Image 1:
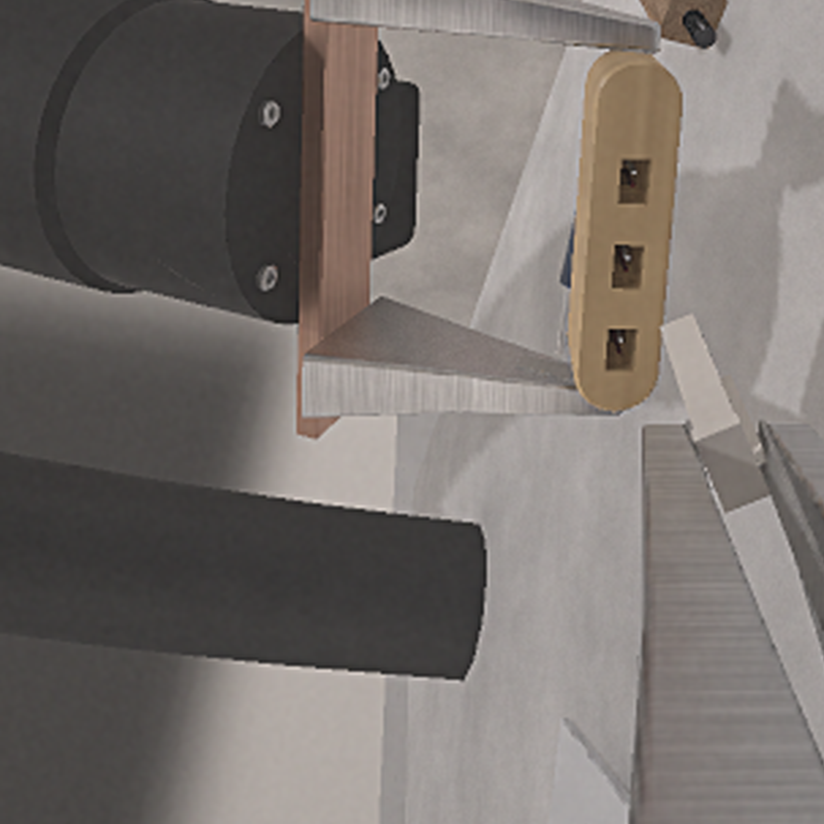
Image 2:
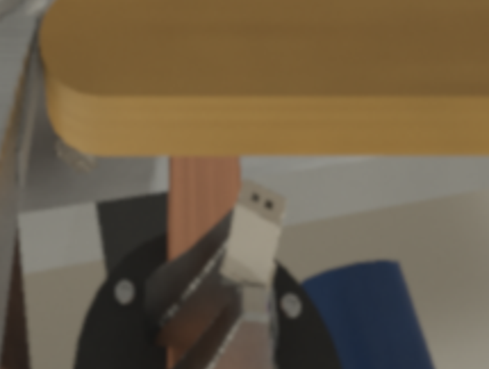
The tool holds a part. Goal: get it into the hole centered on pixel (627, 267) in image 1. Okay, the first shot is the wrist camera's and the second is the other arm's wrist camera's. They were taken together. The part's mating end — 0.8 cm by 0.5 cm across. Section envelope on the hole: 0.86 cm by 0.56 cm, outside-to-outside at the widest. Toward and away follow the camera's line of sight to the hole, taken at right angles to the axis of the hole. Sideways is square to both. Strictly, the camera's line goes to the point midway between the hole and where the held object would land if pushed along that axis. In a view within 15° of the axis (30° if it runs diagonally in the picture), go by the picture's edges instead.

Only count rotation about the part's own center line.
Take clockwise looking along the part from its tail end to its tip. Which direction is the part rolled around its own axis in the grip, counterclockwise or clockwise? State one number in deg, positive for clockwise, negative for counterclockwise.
-24

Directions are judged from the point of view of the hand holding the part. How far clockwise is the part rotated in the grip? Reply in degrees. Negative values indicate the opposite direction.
-24
